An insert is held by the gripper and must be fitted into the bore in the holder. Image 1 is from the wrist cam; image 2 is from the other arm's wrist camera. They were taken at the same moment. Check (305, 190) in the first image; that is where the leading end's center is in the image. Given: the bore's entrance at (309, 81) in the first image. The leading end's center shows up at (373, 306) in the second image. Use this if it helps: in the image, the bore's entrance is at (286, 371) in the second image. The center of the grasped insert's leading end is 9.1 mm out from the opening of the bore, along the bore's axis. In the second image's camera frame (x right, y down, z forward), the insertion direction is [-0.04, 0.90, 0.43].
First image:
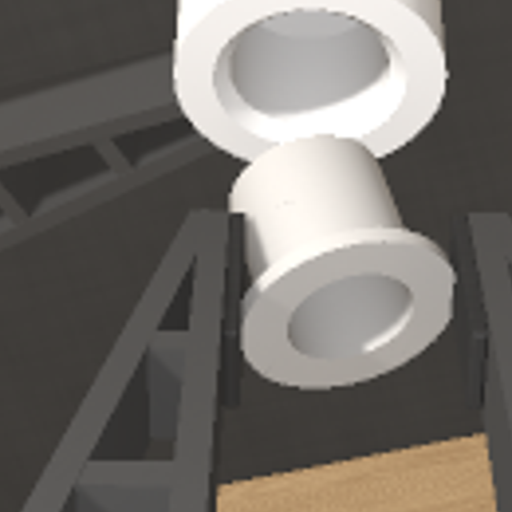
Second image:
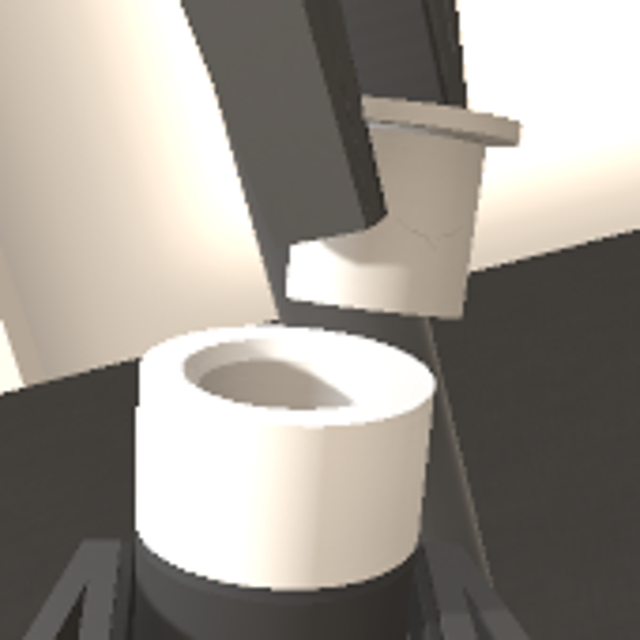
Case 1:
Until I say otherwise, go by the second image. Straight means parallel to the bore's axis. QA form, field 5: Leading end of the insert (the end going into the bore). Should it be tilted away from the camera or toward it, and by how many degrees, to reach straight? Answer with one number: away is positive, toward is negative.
14°
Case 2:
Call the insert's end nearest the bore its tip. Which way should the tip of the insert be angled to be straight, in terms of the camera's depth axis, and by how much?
Away from the camera, 14°
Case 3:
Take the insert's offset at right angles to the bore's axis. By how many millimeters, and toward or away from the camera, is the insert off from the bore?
3.5 mm toward the camera.
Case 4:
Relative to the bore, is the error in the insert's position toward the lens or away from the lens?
Toward the lens
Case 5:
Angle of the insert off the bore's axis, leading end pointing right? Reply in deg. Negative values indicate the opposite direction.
-3
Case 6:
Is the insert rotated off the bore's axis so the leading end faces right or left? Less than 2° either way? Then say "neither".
Left
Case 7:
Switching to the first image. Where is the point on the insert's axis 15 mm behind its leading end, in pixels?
(339, 285)
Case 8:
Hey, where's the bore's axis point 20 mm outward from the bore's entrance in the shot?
(310, 210)
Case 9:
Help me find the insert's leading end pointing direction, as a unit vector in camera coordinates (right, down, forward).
[-0.24, -0.70, 0.67]
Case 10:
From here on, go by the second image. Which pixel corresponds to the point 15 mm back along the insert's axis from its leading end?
(392, 159)
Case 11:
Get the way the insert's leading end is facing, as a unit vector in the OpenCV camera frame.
[-0.12, 0.97, 0.19]
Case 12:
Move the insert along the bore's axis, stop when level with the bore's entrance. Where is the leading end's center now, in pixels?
(365, 388)
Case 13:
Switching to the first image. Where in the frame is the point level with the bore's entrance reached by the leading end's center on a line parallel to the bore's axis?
(305, 134)
